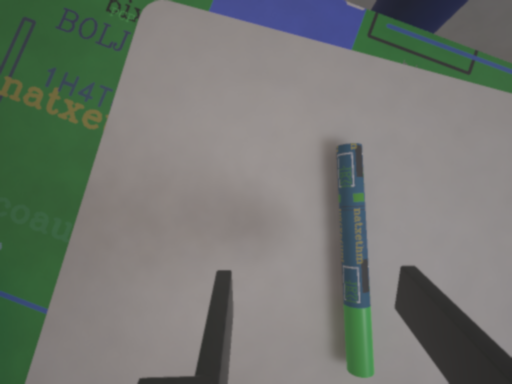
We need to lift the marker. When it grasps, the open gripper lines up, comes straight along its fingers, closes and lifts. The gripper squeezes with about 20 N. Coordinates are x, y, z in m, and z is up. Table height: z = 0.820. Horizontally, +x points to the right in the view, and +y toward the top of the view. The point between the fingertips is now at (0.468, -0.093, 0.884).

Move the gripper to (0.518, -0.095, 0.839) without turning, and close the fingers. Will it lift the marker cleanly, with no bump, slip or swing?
No
